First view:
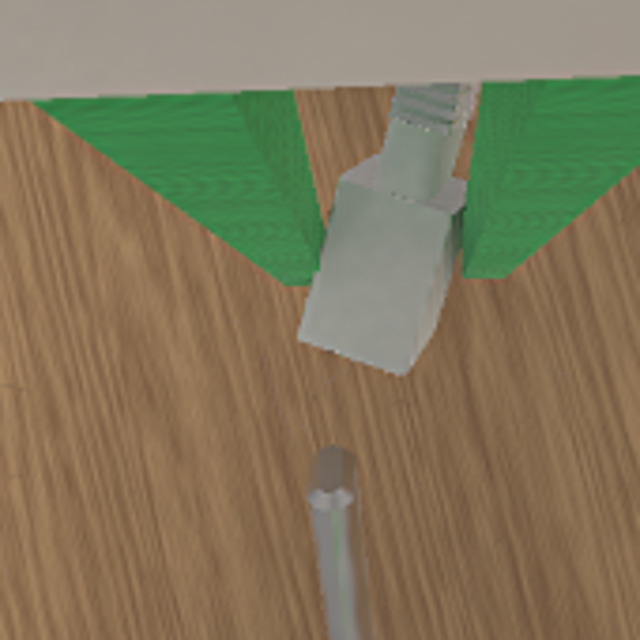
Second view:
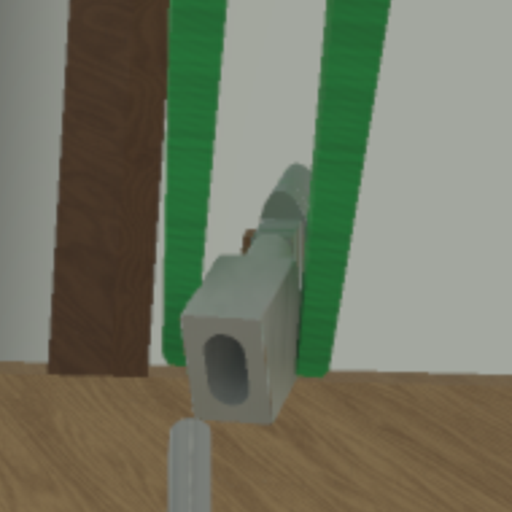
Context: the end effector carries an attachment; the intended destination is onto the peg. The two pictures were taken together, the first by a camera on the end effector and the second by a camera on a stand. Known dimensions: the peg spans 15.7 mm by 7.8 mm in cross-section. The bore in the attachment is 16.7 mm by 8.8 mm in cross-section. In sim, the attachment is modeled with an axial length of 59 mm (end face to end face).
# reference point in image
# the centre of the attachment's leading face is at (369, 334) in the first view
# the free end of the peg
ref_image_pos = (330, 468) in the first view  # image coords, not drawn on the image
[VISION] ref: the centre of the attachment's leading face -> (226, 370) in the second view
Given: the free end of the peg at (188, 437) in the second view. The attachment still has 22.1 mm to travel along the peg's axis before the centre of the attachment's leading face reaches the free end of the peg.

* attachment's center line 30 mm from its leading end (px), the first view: (422, 149)
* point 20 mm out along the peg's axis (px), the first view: (318, 368)
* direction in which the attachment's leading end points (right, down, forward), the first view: [-0.26, 0.90, 0.34]
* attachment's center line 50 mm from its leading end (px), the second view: (295, 251)
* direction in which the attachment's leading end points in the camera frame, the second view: [-0.31, 0.51, -0.80]
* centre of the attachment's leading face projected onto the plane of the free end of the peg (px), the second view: (227, 456)
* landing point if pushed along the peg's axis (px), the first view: (379, 444)

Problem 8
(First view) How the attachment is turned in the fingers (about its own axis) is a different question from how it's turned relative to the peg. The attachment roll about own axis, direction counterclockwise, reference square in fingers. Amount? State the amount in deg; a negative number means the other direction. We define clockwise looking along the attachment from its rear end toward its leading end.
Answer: -13

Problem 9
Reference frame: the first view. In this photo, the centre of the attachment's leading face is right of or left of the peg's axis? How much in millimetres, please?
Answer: right, 8.3 mm

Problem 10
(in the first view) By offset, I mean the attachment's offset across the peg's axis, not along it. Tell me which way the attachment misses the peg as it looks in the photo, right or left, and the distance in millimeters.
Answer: Right, 8.3 millimeters

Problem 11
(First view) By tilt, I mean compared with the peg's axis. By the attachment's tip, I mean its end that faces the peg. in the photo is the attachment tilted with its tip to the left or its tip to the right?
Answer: left

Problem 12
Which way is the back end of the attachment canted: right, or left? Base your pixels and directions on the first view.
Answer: It's canted right.

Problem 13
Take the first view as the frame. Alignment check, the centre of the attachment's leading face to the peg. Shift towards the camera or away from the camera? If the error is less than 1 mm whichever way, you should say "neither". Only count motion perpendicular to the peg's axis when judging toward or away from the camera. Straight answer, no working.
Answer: towards

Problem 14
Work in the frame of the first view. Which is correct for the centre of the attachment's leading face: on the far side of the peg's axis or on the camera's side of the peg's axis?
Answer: far side

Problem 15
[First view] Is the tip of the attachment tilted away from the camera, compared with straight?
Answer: No

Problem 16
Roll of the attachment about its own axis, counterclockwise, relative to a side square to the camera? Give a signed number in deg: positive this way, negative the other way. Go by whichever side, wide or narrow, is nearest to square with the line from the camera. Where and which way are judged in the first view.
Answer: -8

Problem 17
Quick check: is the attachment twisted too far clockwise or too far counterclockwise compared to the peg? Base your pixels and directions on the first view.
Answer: clockwise

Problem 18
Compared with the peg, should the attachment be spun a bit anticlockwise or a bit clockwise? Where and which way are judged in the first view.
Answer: anticlockwise
